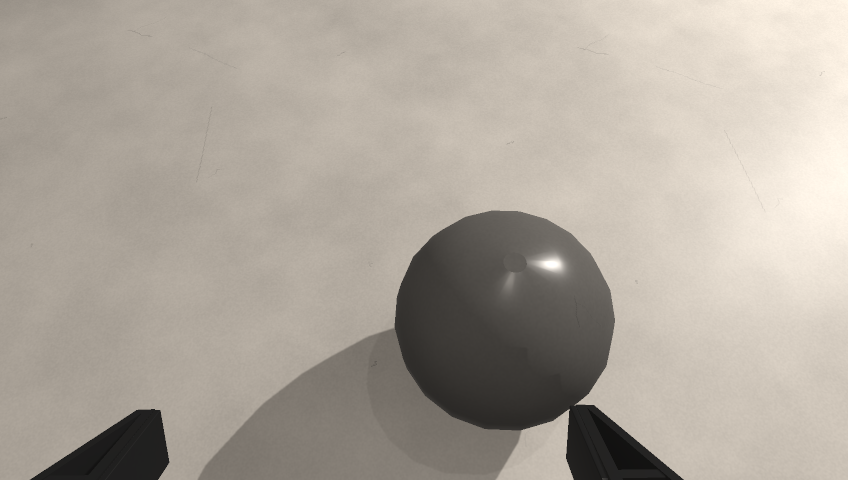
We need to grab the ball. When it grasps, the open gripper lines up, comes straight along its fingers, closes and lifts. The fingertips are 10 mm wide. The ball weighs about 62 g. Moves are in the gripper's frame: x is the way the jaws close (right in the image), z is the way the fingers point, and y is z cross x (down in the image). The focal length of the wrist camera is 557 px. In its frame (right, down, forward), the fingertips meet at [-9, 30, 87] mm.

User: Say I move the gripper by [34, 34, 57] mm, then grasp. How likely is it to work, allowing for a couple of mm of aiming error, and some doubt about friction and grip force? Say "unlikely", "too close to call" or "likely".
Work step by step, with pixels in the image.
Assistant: Open fingertips: [403, 412] and [636, 409]
Their height above the table: 16 mm
Way in: clear.
The fingers overlap it by 13 mm from their tips.
They only catch its edge, so the first finger pushes it aside.
Answer: unlikely

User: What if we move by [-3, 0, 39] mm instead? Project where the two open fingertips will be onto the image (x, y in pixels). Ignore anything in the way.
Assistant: [230, 327] and [511, 323]

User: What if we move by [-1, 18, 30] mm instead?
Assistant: [232, 419] and [521, 416]

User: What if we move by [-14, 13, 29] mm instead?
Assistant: [170, 405] and [466, 402]
